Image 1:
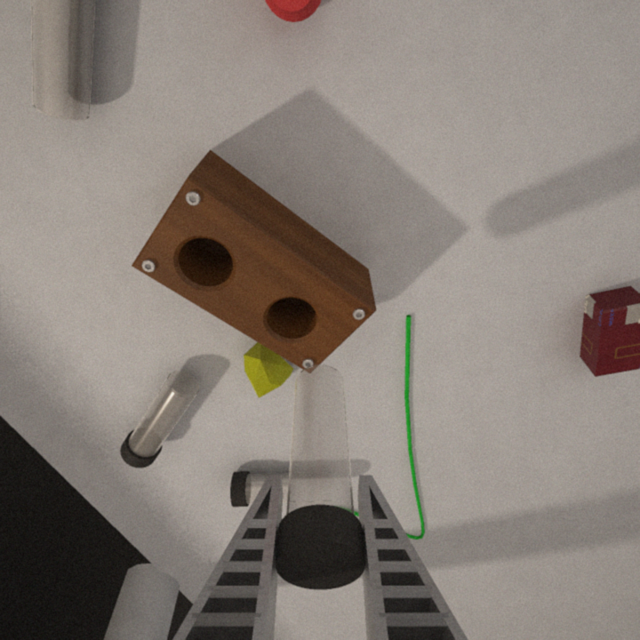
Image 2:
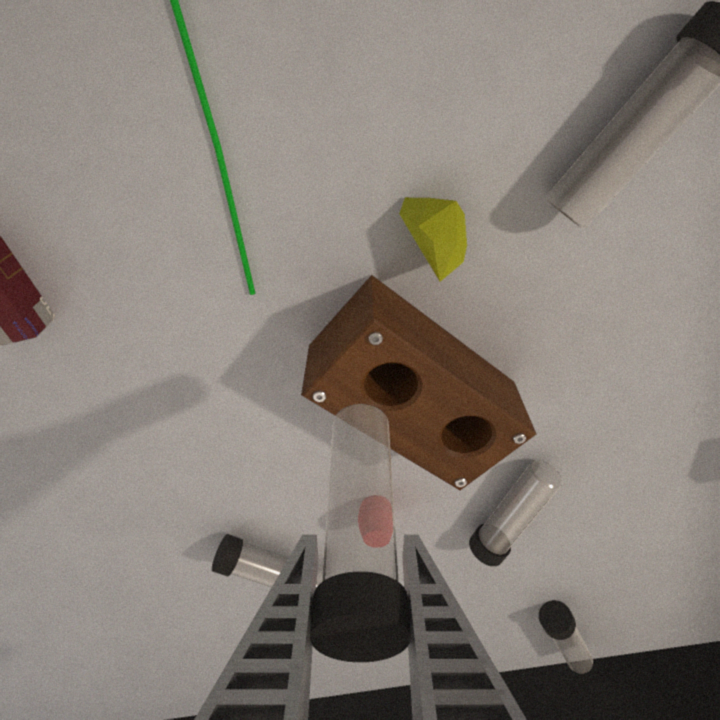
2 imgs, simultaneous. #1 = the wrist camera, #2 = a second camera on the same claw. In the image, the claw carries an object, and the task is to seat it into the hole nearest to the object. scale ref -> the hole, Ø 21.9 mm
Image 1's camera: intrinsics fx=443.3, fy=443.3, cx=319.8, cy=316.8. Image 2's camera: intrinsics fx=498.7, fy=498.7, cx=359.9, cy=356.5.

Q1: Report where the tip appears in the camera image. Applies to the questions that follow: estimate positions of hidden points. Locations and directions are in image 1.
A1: (319, 382)
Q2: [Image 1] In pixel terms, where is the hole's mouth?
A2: (291, 320)
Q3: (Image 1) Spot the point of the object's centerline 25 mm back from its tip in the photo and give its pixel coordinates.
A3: (320, 430)
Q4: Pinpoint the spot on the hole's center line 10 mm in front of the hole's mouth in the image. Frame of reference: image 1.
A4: (290, 334)
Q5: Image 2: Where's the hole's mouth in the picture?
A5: (391, 387)
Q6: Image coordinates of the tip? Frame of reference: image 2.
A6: (360, 423)
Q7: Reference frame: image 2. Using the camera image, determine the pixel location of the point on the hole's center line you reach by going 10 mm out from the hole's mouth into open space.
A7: (392, 403)
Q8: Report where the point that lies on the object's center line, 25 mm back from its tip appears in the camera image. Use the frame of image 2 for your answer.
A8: (360, 480)
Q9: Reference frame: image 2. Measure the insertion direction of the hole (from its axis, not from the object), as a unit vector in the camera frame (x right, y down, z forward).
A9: [0.00, -0.56, 0.83]
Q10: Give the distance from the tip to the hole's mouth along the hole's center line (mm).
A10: 30.4
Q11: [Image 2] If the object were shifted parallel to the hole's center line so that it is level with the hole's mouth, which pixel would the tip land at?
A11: (360, 371)
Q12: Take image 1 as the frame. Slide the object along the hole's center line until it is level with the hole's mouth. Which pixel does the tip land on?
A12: (319, 335)
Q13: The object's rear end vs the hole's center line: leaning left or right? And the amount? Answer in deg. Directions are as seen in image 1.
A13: 0 degrees
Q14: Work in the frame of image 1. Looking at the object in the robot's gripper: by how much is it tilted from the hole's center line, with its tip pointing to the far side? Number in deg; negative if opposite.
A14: 2
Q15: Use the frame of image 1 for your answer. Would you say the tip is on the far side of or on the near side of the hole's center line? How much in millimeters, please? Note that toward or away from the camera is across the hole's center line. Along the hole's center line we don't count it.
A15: 7.3 mm to the far side
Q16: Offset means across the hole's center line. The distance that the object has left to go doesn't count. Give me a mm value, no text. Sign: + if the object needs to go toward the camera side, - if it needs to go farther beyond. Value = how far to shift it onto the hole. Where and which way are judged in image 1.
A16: 7.3
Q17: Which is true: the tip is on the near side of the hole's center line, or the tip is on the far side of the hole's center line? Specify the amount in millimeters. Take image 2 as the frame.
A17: 8.7 mm to the near side
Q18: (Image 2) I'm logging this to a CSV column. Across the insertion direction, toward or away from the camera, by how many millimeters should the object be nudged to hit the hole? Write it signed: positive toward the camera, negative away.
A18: -8.7
